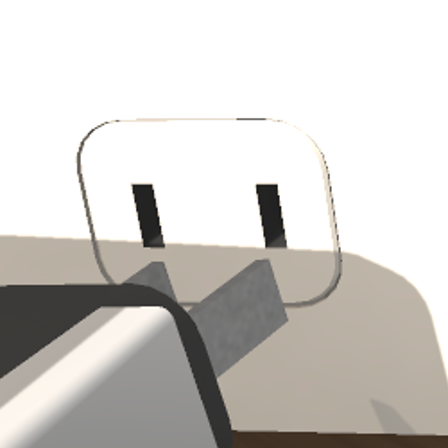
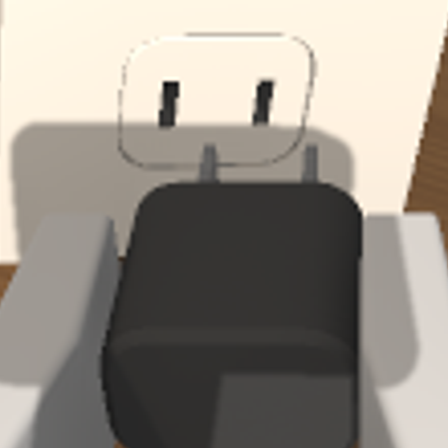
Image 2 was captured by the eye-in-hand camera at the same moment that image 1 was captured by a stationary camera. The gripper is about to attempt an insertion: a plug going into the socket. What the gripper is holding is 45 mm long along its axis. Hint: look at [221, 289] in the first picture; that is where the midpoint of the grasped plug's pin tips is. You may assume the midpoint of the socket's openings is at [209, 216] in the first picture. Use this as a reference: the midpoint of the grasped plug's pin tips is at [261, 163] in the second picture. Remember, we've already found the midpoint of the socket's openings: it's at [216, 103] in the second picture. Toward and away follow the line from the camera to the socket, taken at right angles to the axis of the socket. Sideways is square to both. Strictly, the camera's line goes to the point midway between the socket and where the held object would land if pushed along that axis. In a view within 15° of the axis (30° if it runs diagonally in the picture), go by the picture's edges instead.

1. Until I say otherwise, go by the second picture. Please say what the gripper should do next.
Tilt the plug's rear end 16° to the right and 9° further from the camera, pivoting on its leading end. Roll it 10° clockwise, as seen from its rear end. Shift the plug 3 mm to the left and 4 mm nearer to the camera. Then slide it straight in.
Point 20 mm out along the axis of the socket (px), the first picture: [141, 316]
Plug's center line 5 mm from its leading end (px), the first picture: [190, 312]
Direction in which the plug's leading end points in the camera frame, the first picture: [0.47, -0.46, 0.75]
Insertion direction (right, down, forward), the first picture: [0.18, -0.51, 0.84]
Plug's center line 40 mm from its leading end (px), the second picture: [234, 372]
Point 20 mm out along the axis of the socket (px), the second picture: [250, 193]
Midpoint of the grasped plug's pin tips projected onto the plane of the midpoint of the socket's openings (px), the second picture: [243, 119]
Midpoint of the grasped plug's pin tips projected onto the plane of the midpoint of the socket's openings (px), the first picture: [252, 239]

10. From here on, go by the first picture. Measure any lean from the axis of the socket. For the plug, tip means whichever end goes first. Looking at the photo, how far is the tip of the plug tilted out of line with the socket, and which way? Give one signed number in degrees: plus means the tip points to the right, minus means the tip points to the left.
15°

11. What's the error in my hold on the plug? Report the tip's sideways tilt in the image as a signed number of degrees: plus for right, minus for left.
15°
